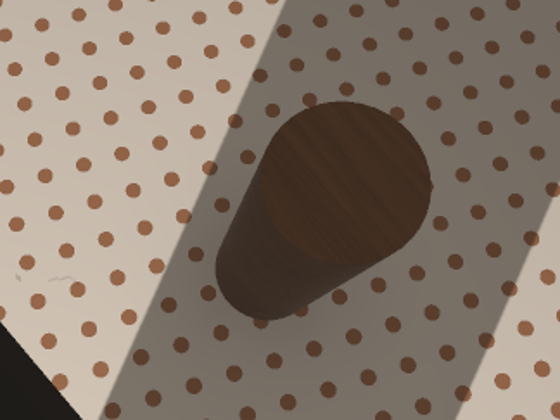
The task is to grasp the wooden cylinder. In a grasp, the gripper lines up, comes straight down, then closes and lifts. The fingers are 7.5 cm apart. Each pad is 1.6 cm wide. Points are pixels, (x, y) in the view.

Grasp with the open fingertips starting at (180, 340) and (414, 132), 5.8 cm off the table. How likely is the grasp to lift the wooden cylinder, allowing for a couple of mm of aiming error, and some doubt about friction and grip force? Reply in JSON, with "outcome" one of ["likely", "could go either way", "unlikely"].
{"outcome": "likely"}
